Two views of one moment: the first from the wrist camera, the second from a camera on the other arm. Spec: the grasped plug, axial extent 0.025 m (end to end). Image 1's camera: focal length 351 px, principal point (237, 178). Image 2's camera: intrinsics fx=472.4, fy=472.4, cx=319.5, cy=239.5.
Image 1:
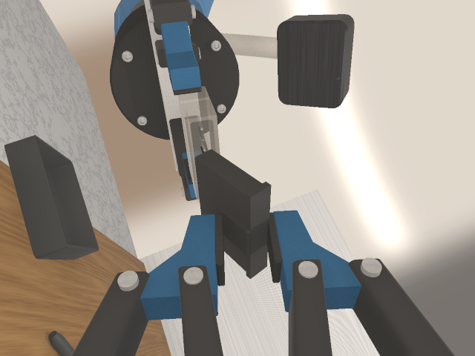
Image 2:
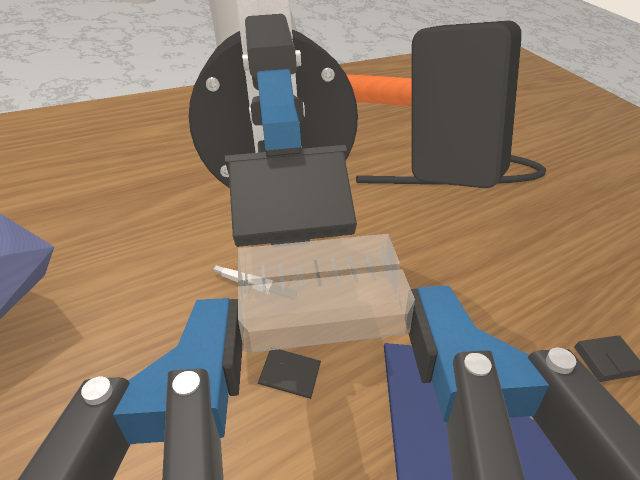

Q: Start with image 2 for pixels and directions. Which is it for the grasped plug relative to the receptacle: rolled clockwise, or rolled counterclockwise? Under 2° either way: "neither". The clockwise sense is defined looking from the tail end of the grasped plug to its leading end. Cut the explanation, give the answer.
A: neither

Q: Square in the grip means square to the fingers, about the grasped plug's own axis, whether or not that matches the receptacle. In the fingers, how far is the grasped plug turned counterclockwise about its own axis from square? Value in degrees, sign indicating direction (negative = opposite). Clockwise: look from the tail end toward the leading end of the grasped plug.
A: 0.3

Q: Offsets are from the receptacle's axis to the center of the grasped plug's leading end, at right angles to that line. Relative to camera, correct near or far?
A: Near

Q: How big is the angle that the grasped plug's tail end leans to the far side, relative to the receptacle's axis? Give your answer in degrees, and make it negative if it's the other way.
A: -26.6

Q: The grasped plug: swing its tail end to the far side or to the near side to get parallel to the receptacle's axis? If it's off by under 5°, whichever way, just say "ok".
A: far side

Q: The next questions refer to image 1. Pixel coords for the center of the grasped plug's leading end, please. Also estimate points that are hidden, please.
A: (207, 193)

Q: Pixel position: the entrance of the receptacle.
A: (206, 162)

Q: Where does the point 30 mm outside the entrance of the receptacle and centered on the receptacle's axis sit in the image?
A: (224, 224)

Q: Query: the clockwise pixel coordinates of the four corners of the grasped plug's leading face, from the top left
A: (193, 156), (211, 148), (217, 223), (202, 232)

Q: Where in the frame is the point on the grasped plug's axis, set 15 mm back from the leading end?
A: (237, 217)

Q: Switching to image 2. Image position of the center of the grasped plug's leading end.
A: (295, 235)

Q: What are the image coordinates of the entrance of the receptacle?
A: (314, 257)

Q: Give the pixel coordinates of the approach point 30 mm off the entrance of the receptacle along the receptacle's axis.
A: (301, 190)

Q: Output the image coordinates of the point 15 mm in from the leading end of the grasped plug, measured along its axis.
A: (289, 187)

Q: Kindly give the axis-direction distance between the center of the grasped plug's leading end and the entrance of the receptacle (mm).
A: 12 mm

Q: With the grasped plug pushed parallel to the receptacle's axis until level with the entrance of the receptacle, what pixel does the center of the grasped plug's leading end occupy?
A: (300, 265)

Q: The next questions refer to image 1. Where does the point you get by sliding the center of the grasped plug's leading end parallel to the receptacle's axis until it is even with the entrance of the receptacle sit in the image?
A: (201, 171)
